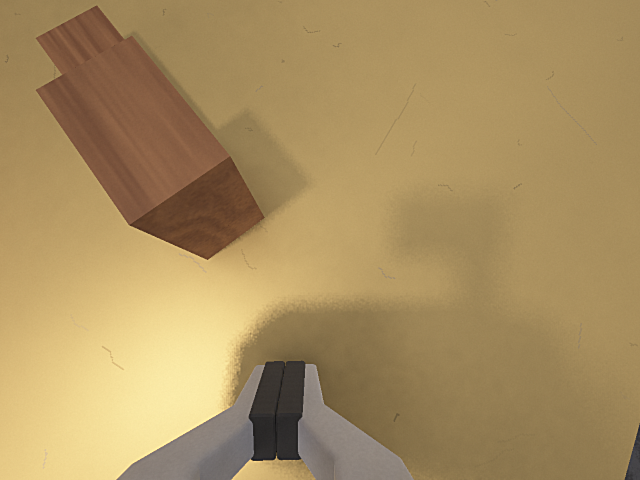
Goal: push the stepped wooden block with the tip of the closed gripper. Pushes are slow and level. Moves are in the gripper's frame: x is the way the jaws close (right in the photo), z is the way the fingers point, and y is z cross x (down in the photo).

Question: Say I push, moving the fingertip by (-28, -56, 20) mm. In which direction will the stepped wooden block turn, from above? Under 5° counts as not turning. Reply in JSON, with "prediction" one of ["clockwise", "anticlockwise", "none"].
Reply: {"prediction": "none"}

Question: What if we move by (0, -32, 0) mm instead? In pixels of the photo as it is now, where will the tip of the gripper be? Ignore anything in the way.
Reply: (283, 285)

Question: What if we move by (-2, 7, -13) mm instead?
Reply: (274, 426)

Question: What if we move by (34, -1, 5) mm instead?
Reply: (383, 365)

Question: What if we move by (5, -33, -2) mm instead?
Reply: (297, 282)
